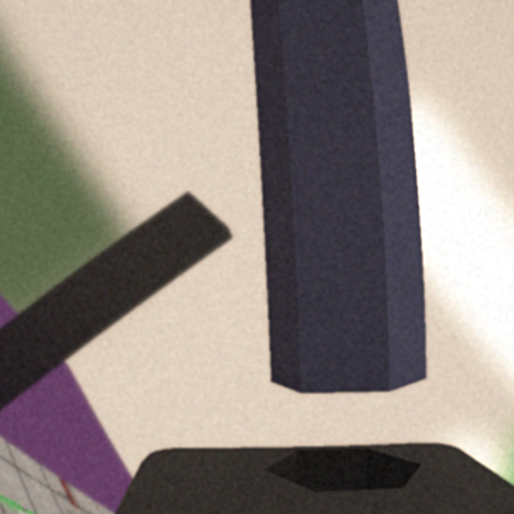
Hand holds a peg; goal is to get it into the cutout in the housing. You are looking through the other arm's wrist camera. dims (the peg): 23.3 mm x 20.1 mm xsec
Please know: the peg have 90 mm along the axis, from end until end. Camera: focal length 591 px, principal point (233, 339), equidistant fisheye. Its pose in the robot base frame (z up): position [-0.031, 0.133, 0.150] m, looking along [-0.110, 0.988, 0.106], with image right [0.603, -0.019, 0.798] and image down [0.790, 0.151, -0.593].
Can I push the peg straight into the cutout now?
No. Swing the peg's rear end 2° right, pivoting on its tip. Turn it 14° counterclockwise, as seen from its rear end. Then slide it straight in.

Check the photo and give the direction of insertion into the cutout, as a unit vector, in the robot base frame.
[0.78, 0.23, -0.58]

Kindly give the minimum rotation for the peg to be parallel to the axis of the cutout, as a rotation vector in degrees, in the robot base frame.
[-1, 2, 0]
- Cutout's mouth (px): (344, 467)
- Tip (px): (348, 380)
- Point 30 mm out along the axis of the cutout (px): (348, 266)
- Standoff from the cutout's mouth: 13.3 mm
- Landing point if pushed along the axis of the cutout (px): (345, 467)
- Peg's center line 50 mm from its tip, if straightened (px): (342, 52)
